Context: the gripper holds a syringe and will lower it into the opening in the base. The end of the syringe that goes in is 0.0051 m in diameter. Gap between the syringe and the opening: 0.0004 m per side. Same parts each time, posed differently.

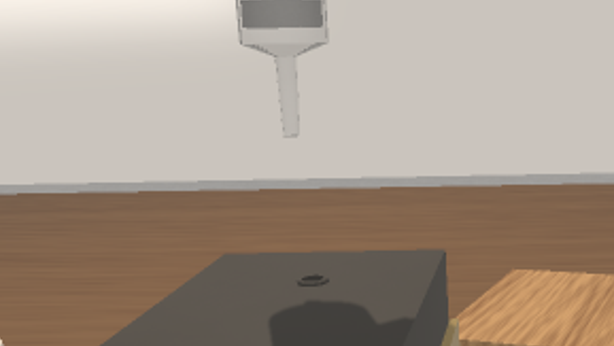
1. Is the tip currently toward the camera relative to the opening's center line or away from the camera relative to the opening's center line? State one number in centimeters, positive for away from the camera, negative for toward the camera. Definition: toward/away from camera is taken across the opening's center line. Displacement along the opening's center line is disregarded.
0.09

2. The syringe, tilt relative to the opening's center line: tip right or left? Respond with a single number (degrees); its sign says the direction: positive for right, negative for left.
-2

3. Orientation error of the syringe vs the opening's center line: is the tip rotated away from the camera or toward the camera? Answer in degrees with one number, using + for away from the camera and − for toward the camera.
-1

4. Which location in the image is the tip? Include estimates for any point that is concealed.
(291, 136)

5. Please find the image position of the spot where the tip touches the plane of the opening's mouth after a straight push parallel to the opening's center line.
(307, 278)

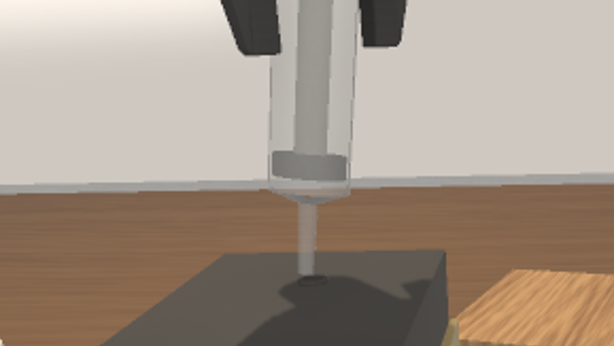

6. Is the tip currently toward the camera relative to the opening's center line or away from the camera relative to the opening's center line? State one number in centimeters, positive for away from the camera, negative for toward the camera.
0.39

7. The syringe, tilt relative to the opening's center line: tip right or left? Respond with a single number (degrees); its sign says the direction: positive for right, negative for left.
-8

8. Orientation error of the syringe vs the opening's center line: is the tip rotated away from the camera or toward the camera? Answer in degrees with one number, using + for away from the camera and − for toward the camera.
-4

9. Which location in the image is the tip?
(305, 273)

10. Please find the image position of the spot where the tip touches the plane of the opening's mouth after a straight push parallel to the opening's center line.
(305, 275)

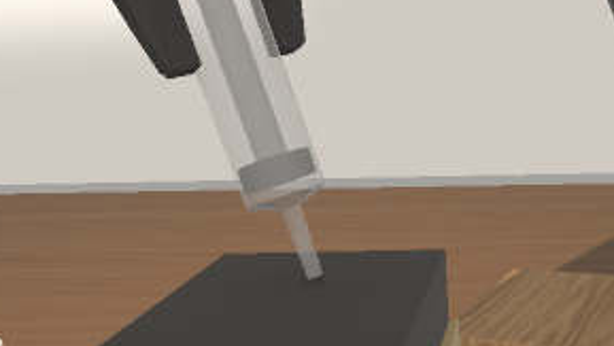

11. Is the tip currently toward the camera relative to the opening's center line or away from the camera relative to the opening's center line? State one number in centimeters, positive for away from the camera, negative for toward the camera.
-0.33

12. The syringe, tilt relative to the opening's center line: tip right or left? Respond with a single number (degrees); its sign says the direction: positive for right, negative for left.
14

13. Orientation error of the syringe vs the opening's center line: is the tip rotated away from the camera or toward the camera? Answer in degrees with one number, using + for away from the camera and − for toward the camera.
-12

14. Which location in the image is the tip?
(315, 276)

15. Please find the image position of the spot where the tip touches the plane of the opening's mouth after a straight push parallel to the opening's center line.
(316, 281)

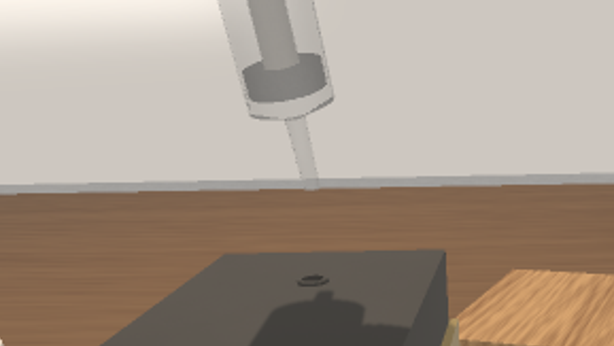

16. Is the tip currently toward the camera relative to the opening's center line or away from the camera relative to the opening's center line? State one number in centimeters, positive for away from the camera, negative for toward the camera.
0.15

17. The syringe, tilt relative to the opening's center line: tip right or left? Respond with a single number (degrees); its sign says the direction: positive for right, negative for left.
8

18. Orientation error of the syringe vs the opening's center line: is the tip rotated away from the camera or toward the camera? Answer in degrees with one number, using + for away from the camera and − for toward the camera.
11

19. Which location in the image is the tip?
(312, 188)

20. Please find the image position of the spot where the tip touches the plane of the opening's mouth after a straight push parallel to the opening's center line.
(321, 276)

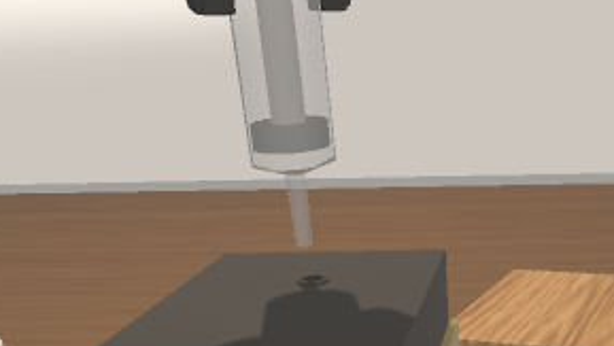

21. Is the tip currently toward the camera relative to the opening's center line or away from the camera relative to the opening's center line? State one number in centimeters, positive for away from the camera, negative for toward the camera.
-0.05

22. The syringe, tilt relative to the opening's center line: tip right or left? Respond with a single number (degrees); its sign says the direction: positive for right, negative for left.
1

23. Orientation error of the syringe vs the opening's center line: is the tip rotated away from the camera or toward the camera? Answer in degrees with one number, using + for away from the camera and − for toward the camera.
3

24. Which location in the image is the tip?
(304, 245)

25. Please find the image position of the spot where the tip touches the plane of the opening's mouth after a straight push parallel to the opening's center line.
(308, 279)

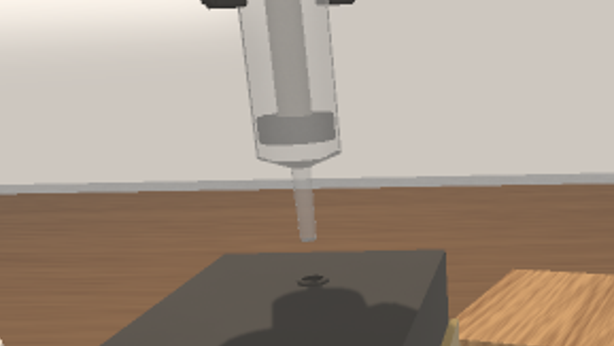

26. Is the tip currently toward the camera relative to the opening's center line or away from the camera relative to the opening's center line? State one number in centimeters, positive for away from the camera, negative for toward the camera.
0.00

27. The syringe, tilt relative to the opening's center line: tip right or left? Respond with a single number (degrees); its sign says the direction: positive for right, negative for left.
0

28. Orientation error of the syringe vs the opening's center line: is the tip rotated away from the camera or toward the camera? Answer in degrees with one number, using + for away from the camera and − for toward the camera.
0

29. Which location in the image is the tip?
(308, 239)

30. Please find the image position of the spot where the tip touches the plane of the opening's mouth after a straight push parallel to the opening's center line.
(312, 278)

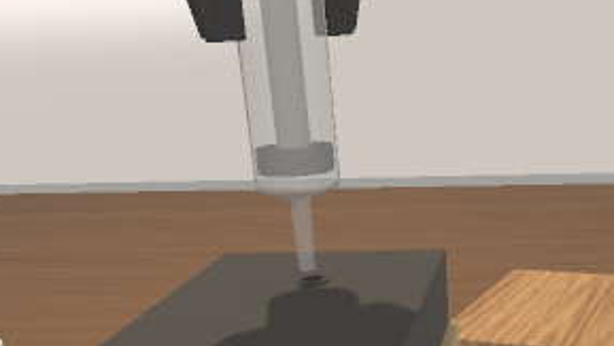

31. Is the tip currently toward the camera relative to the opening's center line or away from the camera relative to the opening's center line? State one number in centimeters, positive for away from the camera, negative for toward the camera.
-0.29

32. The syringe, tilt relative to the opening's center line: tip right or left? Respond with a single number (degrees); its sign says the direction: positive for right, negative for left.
0

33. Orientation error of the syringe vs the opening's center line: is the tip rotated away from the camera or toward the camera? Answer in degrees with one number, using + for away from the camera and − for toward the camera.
0

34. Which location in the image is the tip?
(307, 269)

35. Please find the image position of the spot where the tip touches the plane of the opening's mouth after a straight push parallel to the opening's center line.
(308, 281)

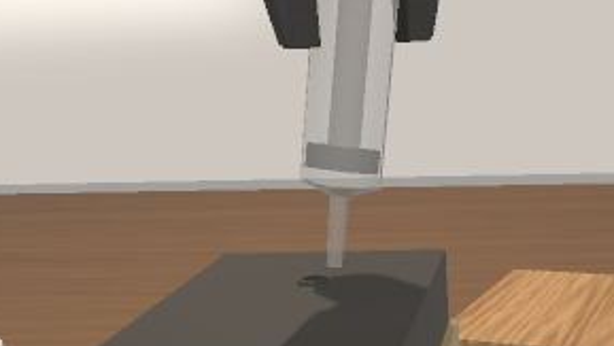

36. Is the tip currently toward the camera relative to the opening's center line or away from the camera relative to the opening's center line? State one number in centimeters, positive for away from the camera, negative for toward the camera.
0.33

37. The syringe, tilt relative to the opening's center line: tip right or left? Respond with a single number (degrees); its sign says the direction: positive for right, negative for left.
-10

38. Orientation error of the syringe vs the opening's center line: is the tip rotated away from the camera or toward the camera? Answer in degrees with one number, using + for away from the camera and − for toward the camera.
-5

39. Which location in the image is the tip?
(334, 266)

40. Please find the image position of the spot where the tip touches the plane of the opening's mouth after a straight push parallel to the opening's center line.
(334, 273)
